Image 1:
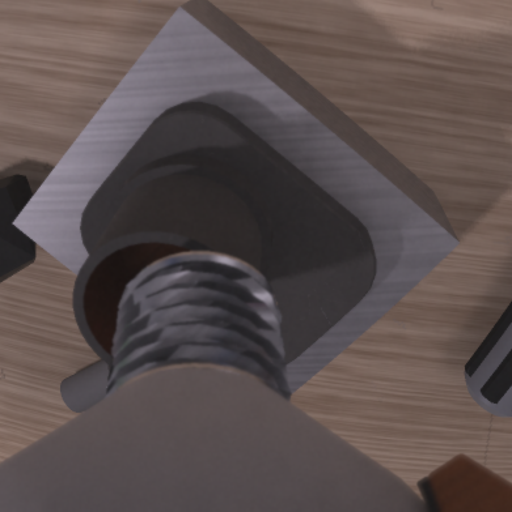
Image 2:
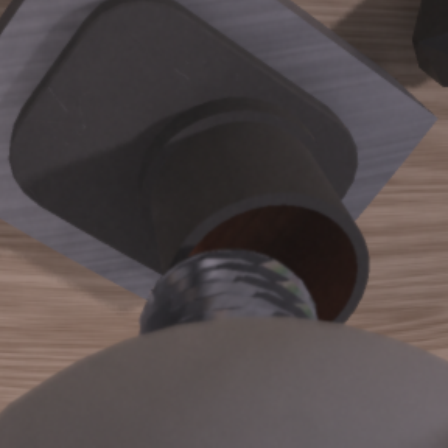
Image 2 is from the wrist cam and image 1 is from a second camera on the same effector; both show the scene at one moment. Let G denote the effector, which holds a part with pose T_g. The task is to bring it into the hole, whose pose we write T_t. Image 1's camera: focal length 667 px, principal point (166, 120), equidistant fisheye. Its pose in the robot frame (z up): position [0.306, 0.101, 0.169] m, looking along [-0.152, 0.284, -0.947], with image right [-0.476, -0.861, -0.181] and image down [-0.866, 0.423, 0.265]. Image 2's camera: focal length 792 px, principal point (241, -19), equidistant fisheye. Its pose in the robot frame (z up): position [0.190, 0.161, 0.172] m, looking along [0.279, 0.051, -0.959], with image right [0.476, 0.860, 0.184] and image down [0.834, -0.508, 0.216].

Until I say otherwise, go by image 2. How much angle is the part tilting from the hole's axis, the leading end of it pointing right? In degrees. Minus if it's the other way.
+5

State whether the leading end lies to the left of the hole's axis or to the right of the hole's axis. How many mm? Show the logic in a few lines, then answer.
Leading end at (228, 321), hole at (270, 283)
Gap along the axis ≈ 3.6 mm
Pushed straight in, it lands at (224, 307)
Its miss has a component of 51.8 px left
Scale that way ≈ 6.65 px/mm
Offset = 51.8 / 6.65 = 7.8 mm
So: left, 7.8 mm

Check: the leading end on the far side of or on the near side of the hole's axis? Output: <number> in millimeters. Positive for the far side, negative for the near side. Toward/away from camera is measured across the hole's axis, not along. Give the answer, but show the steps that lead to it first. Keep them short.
Image 2: leading end at (228, 321), hole at (270, 283)
Image 1: leading end at (199, 311), hole at (160, 314)
Let g be the gap along the axis, d the offset away from image 2's camera, and s the offset to the right in image 2
s ≈ -7.8 mm
In image 2 it looks 3.1 mm out along the axis: 0.6 g + 0.8 d + 0.04 s = 3.1
In image 1 it looks -2.5 mm out along the axis: 0.56 g - 0.7 d + 0.44 s = -2.5
Solving: g = 3.6 mm, d = 1.6 mm
So: +1.6

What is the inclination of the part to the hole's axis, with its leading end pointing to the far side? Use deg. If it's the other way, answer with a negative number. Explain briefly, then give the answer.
If it were straight, the part would be seen about 38° from end-on
It's seen about 29° from end-on
Its tail end leans 38 - 29 = 9° to the near side, so its leading end points to the far side
So: +9
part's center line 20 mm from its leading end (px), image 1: (197, 402)
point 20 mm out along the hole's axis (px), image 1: (134, 385)
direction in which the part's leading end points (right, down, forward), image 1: [0.06, -0.40, 0.91]
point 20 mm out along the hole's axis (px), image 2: (303, 366)
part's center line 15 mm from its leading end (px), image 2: (233, 375)
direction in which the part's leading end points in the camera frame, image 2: [-0.06, -0.08, 1.00]
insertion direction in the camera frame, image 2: [-0.18, -0.22, 0.96]
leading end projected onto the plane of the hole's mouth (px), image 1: (202, 299)
